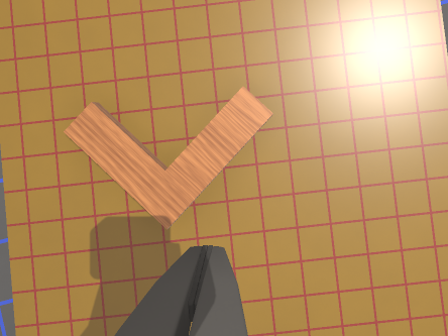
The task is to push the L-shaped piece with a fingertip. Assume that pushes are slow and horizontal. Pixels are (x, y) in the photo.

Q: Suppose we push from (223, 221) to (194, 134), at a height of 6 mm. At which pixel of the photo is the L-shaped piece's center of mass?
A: (171, 154)

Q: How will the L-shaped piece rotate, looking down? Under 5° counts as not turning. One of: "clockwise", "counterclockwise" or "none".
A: counterclockwise
